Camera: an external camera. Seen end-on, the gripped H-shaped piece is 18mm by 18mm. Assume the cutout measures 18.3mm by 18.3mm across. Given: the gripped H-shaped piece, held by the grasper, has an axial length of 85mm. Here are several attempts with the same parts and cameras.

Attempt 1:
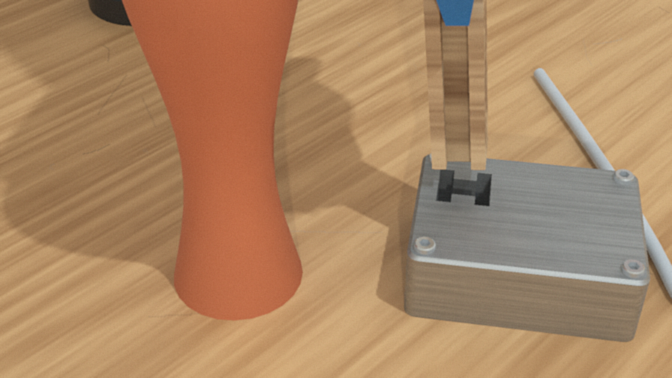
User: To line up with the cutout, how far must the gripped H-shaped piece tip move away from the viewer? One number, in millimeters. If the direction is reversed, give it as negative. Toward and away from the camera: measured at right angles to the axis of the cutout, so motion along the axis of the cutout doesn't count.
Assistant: -4.4

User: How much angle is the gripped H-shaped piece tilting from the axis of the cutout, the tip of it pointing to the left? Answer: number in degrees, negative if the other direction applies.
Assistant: -5.8

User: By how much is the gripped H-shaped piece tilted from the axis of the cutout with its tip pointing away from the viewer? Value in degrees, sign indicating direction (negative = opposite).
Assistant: -0.9
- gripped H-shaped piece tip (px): (460, 156)

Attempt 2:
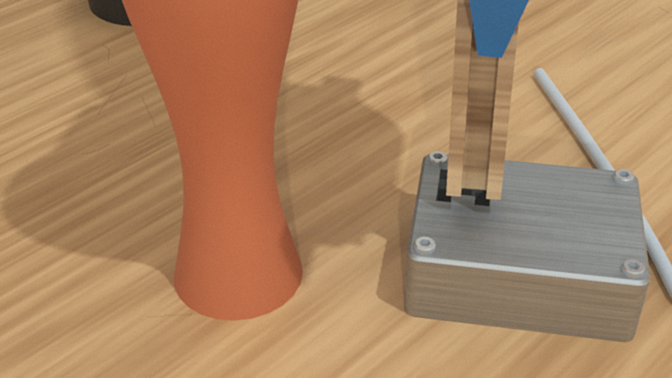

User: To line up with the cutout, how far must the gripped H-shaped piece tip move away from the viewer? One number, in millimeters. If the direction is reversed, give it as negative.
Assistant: 5.7

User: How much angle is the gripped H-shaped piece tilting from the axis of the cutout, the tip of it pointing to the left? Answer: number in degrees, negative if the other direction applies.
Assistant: -1.3

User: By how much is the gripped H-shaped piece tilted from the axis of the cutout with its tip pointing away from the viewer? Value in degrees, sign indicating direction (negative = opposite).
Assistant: -0.1

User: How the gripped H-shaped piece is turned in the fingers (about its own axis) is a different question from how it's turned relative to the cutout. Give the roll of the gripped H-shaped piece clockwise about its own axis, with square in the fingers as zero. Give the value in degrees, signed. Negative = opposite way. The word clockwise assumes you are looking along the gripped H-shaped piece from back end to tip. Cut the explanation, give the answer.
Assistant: 0.0
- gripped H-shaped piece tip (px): (474, 182)

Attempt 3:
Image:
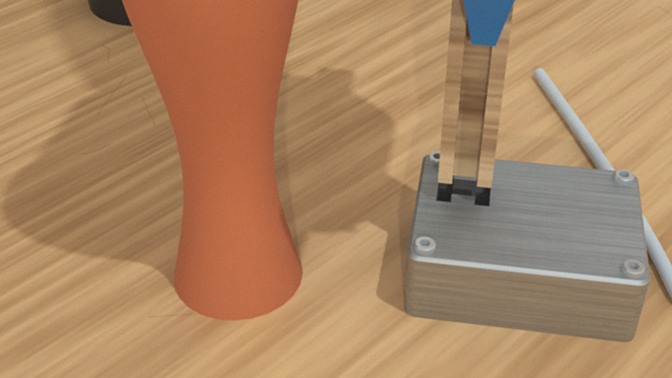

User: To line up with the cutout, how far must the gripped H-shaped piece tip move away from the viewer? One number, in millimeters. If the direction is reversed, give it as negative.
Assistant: 0.0

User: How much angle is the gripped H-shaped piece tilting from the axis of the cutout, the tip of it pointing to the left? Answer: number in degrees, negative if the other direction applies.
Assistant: 0.0

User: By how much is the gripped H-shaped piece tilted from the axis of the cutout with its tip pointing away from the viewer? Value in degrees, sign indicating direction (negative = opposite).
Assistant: 0.0
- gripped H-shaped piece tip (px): (466, 170)

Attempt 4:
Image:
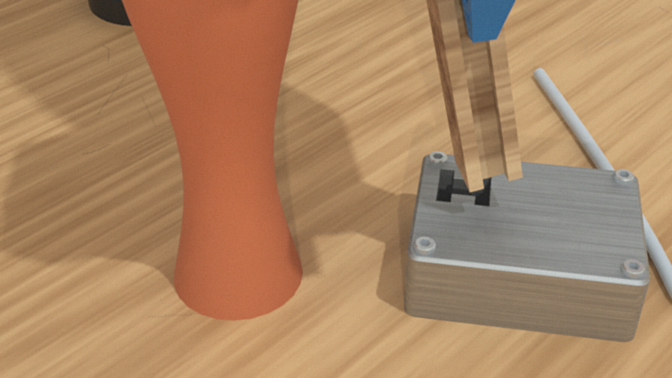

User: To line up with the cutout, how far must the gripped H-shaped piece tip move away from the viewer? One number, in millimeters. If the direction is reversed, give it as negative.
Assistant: 6.8

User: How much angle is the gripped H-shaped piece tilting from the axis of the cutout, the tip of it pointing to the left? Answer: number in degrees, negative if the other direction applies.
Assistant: -12.1
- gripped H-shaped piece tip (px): (488, 171)

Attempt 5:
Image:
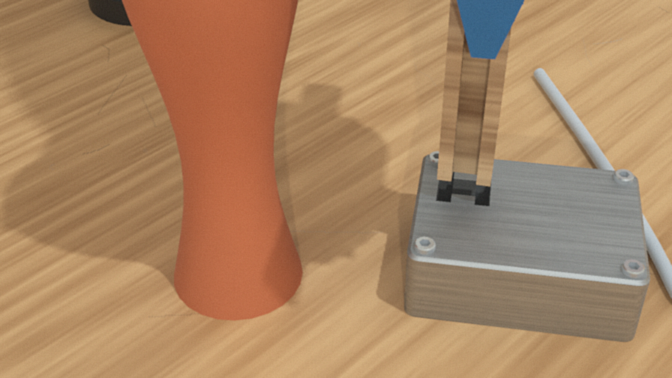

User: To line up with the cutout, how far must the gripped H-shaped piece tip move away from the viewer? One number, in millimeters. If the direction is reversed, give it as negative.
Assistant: 0.1

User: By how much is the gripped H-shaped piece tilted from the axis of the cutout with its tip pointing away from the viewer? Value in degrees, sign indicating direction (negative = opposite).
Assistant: 6.9

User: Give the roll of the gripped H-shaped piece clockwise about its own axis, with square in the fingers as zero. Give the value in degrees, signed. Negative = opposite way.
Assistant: 2.2
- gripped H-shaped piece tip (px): (466, 166)

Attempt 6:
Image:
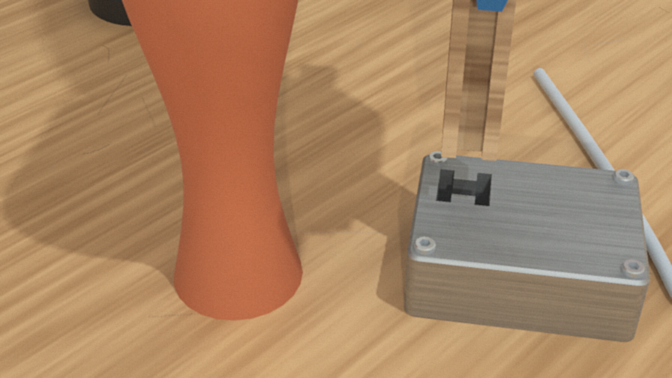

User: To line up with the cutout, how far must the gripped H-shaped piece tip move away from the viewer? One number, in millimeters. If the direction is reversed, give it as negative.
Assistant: 2.3

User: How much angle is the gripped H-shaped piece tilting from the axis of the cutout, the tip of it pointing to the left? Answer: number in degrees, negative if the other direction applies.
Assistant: 0.0

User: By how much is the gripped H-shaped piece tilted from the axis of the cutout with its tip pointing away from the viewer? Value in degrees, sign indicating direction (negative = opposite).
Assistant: -0.5
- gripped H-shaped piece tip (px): (468, 144)

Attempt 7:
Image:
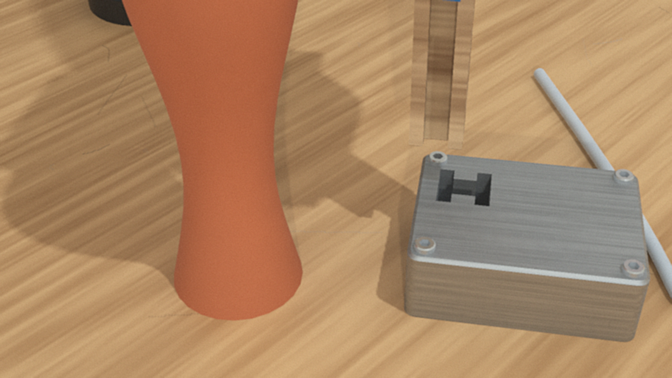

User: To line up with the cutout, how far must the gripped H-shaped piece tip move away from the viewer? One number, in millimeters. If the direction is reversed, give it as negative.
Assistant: -7.1

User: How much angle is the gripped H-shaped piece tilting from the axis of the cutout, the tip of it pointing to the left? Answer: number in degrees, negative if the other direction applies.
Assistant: -0.6

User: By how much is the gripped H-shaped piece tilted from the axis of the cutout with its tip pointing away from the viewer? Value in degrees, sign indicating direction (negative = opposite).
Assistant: -1.3
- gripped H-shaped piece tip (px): (437, 134)

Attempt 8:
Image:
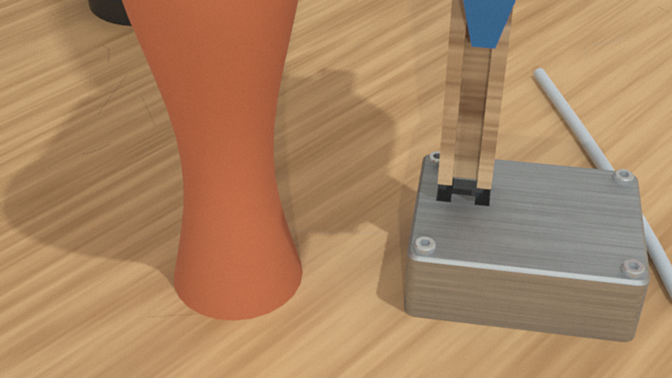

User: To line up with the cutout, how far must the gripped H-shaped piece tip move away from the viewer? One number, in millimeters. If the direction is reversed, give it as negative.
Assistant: -0.1

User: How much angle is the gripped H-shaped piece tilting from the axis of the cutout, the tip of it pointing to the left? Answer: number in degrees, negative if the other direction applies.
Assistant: 0.0

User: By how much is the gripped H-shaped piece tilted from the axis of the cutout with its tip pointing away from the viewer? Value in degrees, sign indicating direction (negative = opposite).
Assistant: 0.3
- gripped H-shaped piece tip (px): (465, 172)
